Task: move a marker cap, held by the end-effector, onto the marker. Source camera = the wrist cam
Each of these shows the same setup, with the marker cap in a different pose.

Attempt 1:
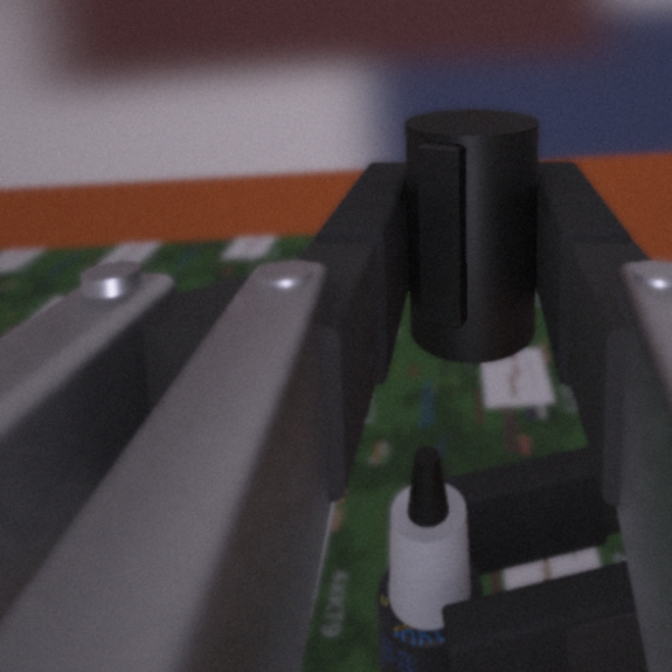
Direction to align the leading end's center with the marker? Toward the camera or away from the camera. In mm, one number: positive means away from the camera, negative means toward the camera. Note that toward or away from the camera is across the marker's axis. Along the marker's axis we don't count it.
+3.7
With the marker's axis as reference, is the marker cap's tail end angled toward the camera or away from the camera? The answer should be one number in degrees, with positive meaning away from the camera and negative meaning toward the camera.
0

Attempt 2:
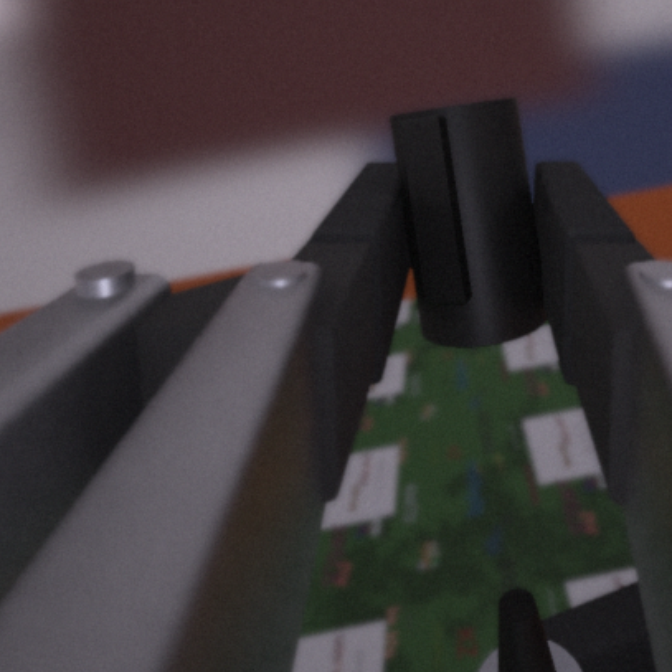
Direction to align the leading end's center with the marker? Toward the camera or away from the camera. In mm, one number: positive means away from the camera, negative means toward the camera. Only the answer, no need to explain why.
-25.7
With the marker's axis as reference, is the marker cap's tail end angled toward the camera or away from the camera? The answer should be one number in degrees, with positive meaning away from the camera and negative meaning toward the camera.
+6

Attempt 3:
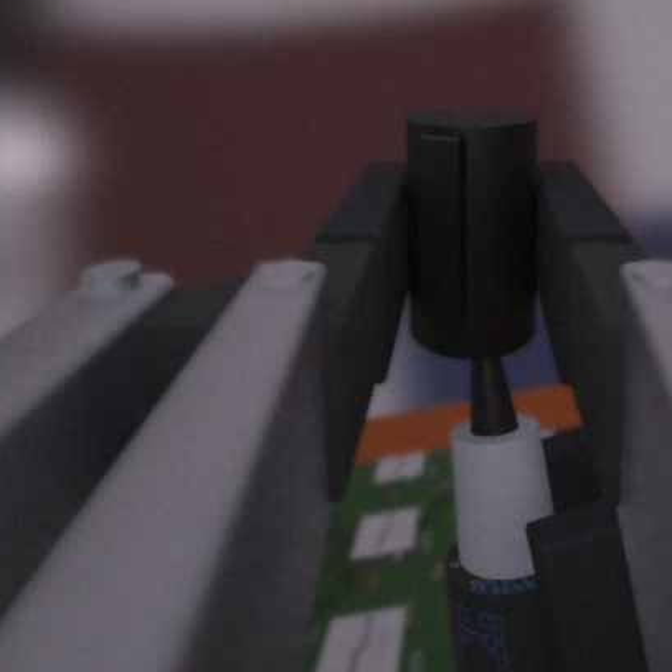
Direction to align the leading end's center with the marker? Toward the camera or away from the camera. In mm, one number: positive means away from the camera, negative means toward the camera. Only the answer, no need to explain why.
-1.8
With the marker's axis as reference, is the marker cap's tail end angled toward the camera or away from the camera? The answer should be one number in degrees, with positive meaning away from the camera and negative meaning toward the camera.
-18

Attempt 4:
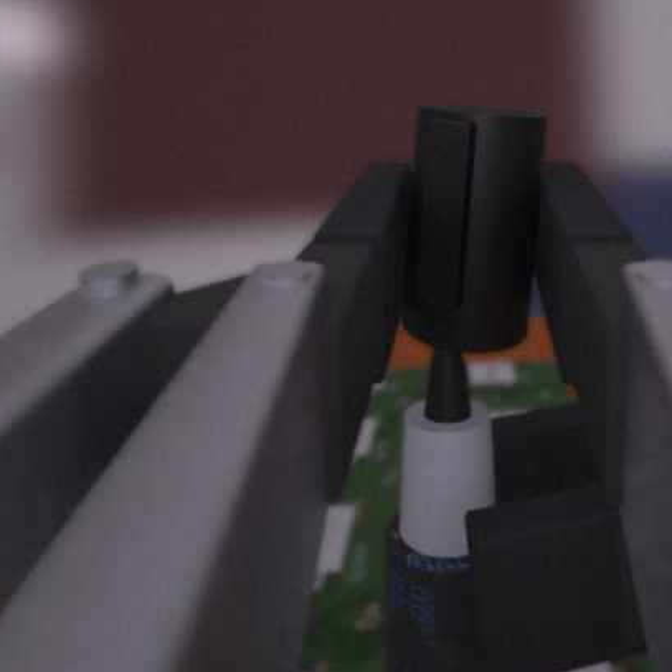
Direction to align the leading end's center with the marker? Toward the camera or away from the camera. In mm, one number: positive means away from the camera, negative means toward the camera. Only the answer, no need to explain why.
+0.1
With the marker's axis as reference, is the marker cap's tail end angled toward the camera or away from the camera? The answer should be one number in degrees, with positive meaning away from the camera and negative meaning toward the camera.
-7

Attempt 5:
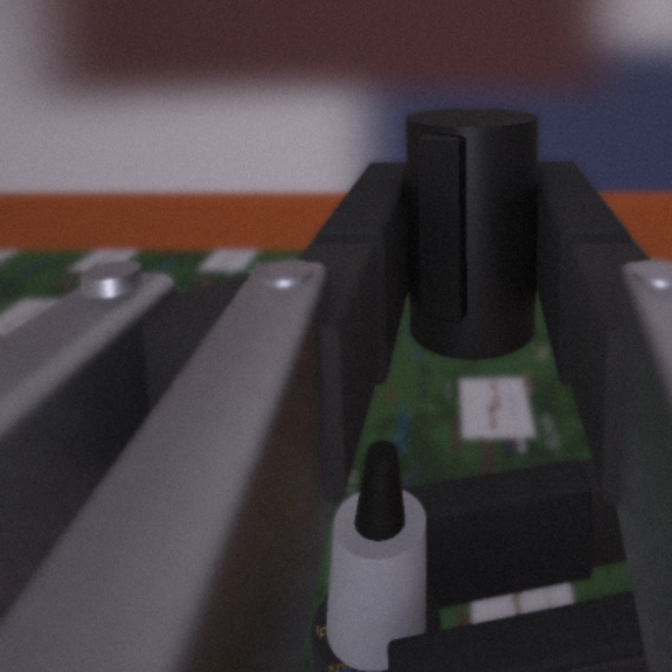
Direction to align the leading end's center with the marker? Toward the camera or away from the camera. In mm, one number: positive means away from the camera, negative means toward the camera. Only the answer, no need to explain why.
-10.8
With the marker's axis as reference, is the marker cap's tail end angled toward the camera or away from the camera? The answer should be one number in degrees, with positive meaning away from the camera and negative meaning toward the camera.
0
